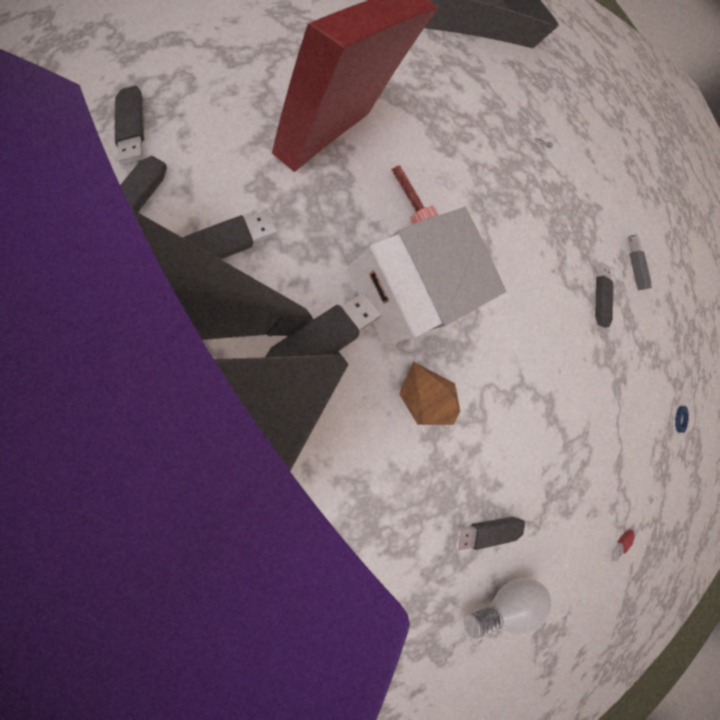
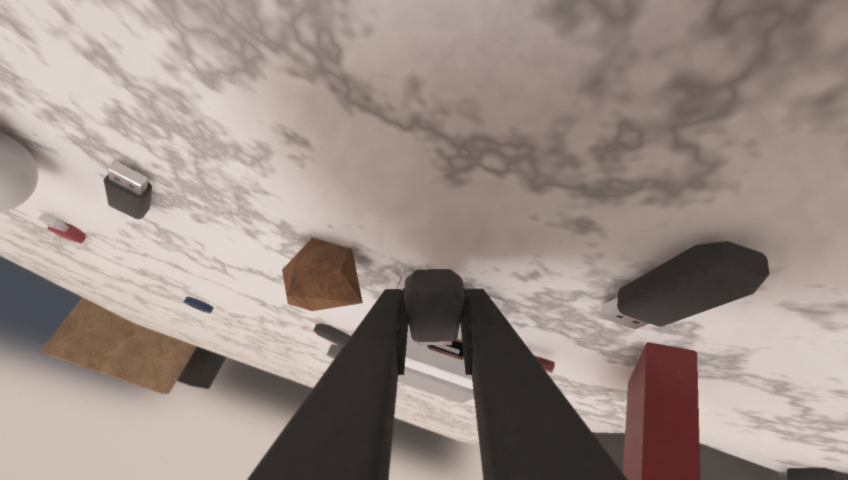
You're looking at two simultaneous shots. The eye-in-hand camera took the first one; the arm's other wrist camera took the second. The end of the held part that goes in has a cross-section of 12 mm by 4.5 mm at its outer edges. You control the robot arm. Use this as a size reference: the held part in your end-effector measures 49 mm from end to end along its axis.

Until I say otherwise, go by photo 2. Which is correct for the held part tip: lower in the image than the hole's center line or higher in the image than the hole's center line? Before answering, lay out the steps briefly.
Tip at [434, 338], hole at [447, 345]
Gap along the axis ≈ 7.0 mm
Pushed straight in, it lands at [432, 343]
Its miss has a component of 1.7 px toward the top of the picture
Scale that way ≈ 2.77 px/mm
Offset = 1.7 / 2.77 = 0.6 mm
=> Higher
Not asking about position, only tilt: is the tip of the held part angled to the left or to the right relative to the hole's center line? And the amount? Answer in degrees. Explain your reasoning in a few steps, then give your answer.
Tip at [434, 338]
30 mm back along its center line: [434, 308]
If it were straight, that would be at [446, 315]
The difference has a component of 11.7 px to the left
At about 3.5 px/mm, that's 11.7 / 3.5 = 3.3 mm
Its back end leans asin(3.3 / 30) = 6° that way, so its tip points to the right
=> 6° right
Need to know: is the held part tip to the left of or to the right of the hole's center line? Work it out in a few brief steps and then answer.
Tip at [434, 338], hole at [447, 345]
Gap along the axis ≈ 7.0 mm
Pushed straight in, it lands at [432, 343]
Its miss has a component of 15.4 px to the left
Scale that way ≈ 2.7 px/mm
Offset = 15.4 / 2.7 = 5.7 mm
=> Left
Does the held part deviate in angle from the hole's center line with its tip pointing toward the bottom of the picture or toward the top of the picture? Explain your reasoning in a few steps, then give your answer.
Tip at [434, 338]
30 mm back along its center line: [434, 308]
If it were straight, that would be at [446, 315]
The difference has a component of 6.4 px toward the top of the picture
At about 3.45 px/mm, that's 6.4 / 3.45 = 1.9 mm
Its back end leans asin(1.9 / 30) = 4° that way, so its tip points toward the bottom of the picture
=> Down
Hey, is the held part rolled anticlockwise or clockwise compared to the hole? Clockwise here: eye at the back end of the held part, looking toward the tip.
Anticlockwise
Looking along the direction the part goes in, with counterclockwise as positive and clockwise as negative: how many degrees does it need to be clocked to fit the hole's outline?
-17°
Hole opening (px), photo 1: [378, 287]
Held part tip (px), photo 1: [371, 305]
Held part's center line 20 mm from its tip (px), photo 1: [332, 331]
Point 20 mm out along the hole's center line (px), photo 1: [337, 306]
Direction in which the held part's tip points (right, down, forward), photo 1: [0.78, -0.55, 0.30]
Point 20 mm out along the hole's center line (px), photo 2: [456, 332]
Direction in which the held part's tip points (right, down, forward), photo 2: [0.02, 0.51, 0.86]
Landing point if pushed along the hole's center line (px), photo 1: [385, 298]
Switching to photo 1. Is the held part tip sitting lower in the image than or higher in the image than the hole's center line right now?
Lower
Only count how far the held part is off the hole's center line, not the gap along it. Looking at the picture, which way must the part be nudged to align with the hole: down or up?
Up
